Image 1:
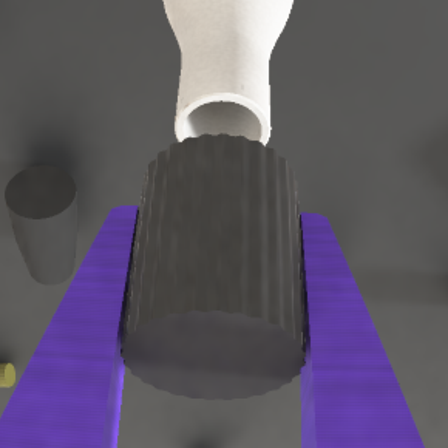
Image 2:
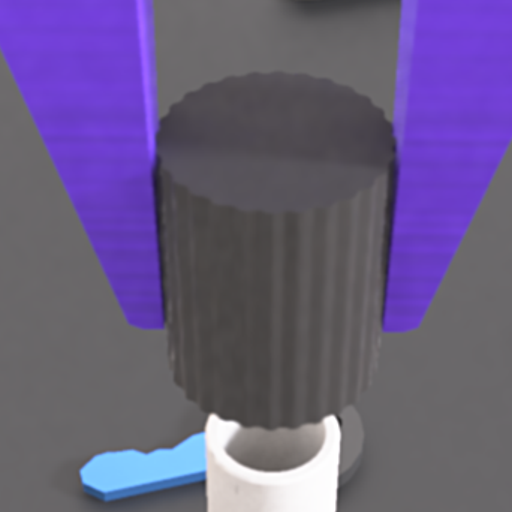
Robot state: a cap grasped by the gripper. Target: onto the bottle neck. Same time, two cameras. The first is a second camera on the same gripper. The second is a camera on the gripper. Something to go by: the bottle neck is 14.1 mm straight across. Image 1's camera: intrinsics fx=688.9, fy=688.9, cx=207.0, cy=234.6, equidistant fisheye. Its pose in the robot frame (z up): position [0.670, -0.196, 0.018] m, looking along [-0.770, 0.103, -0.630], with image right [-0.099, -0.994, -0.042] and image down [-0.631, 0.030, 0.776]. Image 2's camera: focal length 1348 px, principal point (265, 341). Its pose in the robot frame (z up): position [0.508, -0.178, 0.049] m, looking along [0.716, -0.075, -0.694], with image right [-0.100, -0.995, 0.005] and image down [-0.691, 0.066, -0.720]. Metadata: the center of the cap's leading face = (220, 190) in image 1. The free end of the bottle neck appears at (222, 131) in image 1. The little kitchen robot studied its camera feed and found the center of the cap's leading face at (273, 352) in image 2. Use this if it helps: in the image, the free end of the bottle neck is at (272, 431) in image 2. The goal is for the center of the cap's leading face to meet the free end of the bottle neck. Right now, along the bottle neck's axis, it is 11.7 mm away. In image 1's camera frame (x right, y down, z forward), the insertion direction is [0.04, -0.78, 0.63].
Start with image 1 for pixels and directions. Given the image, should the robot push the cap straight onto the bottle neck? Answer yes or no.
Yes. It's lined up and straight, so slide it straight on.
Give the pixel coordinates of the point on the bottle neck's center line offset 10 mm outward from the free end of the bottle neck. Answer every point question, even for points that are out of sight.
(220, 180)
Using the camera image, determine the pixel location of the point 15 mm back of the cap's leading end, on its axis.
(216, 281)
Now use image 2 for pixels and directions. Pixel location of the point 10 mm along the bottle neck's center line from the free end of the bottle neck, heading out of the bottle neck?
(273, 364)
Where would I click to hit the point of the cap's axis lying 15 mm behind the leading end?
(274, 236)
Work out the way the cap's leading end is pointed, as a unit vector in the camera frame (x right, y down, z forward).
[0.00, 0.72, 0.69]
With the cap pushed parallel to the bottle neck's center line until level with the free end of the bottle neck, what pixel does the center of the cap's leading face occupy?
(272, 432)
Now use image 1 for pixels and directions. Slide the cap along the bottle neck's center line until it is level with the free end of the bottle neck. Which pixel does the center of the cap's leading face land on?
(222, 131)
